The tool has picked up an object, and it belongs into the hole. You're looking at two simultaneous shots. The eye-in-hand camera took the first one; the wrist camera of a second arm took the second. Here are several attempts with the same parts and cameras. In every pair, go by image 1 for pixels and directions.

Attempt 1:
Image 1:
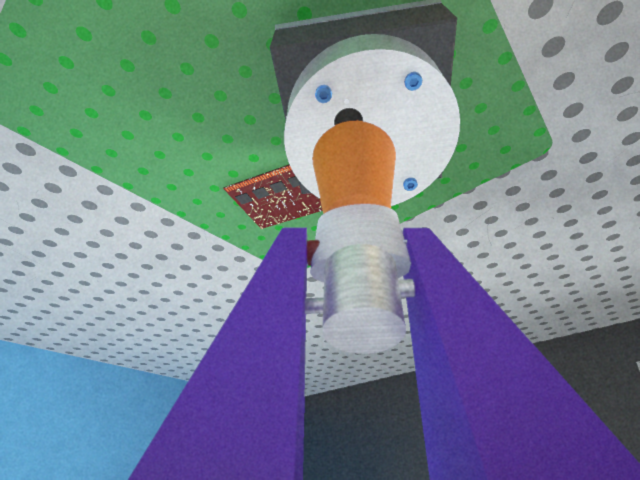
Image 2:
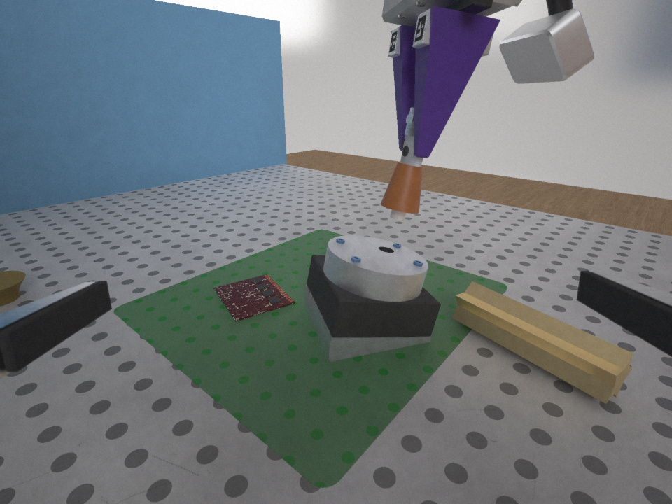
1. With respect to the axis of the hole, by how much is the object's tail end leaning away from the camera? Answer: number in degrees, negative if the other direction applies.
0

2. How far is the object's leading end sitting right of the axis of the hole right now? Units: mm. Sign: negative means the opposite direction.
0.5

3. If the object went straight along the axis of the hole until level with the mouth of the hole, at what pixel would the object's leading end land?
[349, 116]

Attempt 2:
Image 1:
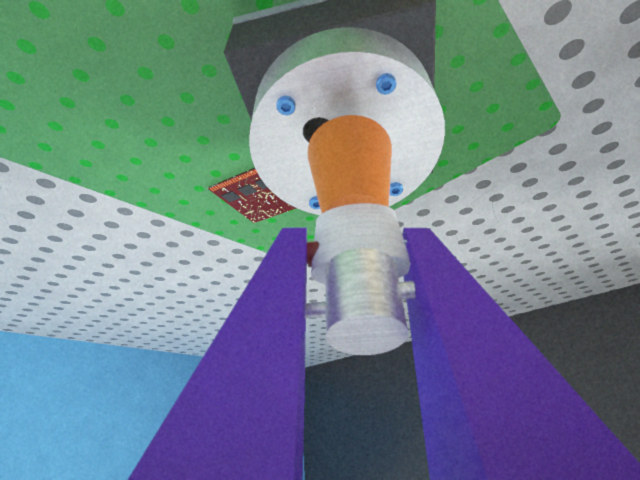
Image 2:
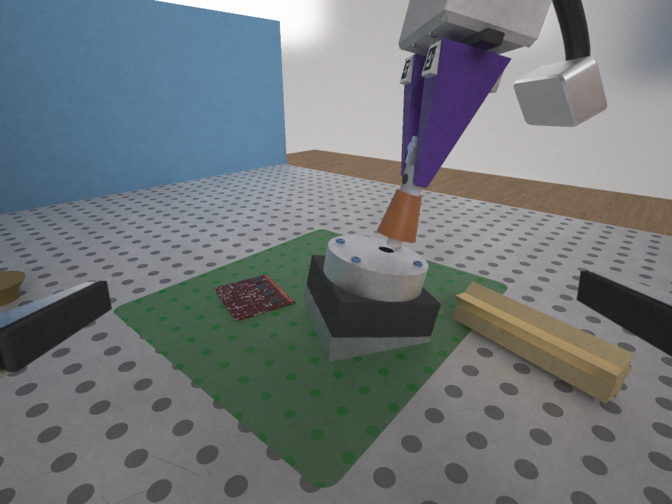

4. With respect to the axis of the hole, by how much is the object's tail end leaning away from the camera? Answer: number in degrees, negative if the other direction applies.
-3

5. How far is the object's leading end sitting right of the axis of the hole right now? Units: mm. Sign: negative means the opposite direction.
10.4

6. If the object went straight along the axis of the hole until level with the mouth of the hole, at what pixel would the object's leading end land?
[346, 128]

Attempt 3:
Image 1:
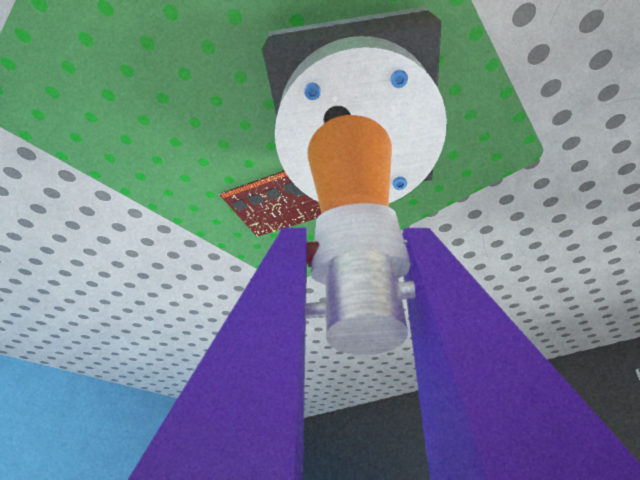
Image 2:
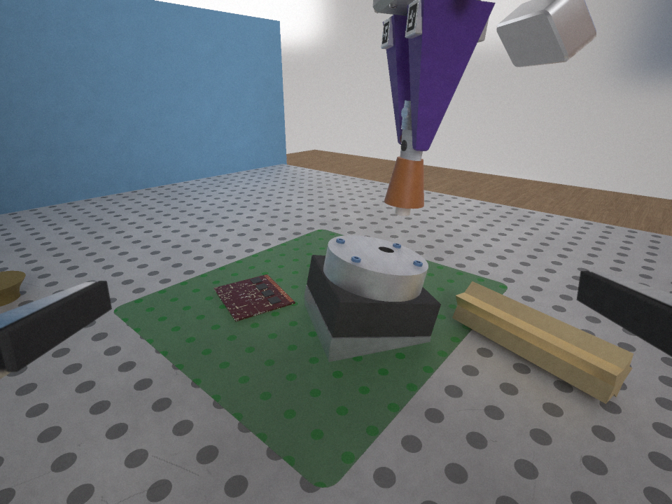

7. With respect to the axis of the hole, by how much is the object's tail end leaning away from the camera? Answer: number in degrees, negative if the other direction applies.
7

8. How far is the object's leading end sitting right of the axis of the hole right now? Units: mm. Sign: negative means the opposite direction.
3.4

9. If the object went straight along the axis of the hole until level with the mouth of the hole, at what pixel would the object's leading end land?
[344, 109]

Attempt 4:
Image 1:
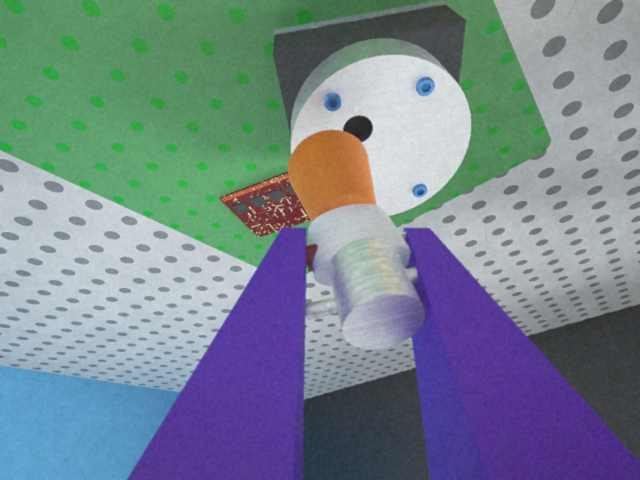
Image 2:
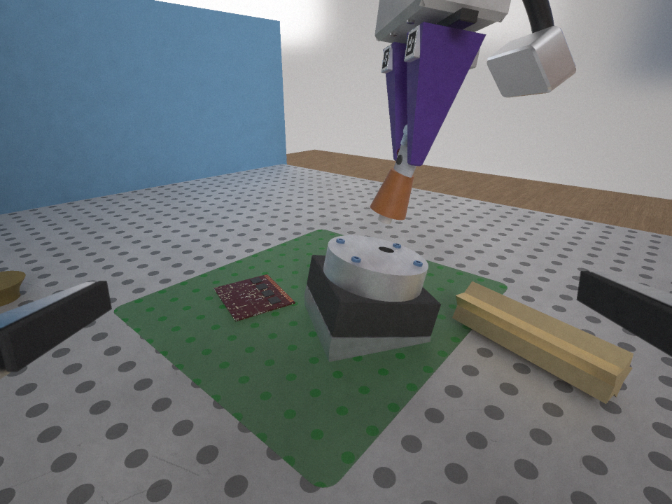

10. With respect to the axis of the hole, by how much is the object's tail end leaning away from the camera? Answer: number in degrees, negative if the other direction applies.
-4

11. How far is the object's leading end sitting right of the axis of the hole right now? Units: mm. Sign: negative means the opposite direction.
-14.4

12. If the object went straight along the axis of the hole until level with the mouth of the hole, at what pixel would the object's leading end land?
[322, 135]

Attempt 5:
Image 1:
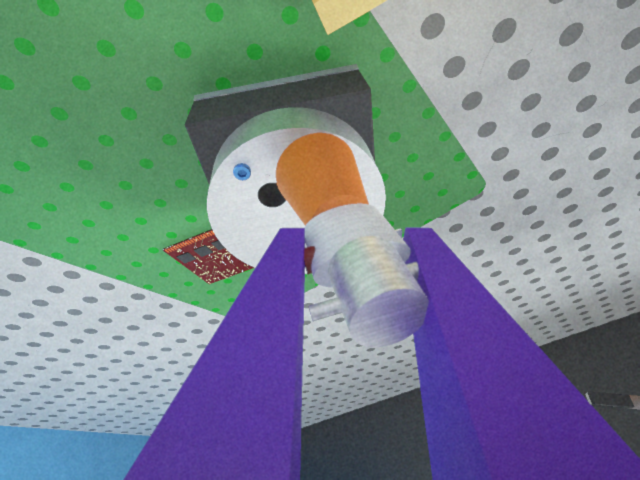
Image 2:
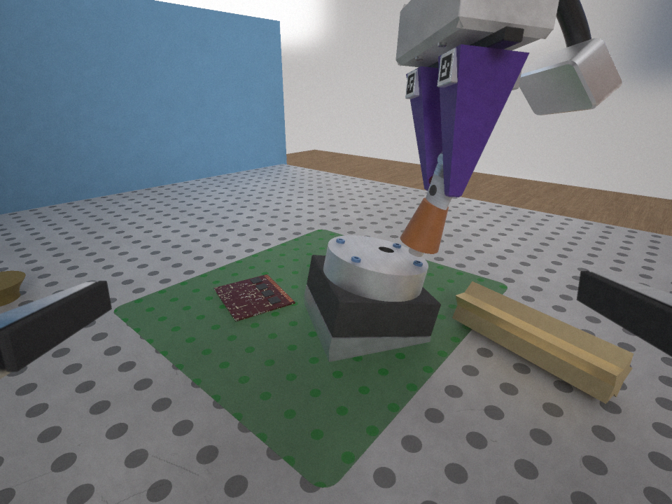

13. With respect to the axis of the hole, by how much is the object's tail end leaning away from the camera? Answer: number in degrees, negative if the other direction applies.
-3

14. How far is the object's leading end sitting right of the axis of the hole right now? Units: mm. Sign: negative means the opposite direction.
16.1

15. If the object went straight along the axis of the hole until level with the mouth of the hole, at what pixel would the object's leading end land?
[310, 155]

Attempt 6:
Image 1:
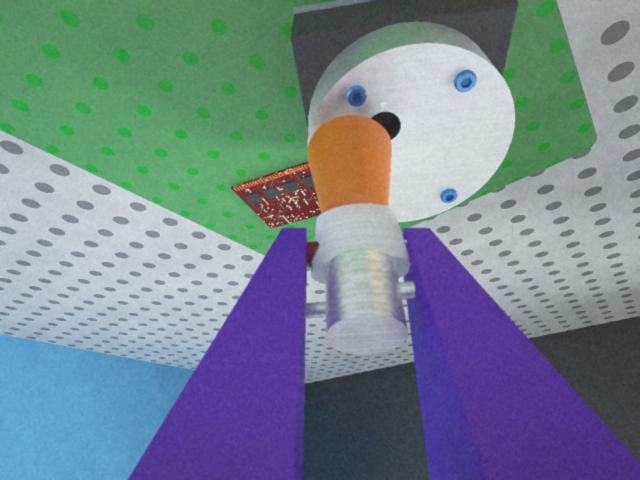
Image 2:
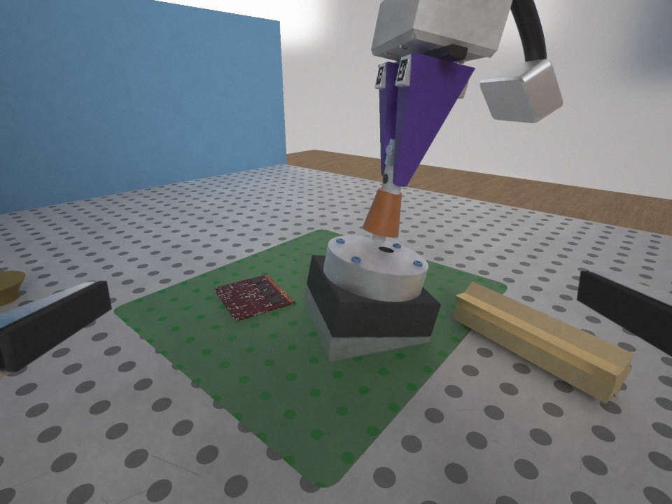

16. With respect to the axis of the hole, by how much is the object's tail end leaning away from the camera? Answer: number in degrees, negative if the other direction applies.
0

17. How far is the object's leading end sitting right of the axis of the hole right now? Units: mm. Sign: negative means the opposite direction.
-12.9

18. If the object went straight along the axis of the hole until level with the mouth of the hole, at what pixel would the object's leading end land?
[347, 137]
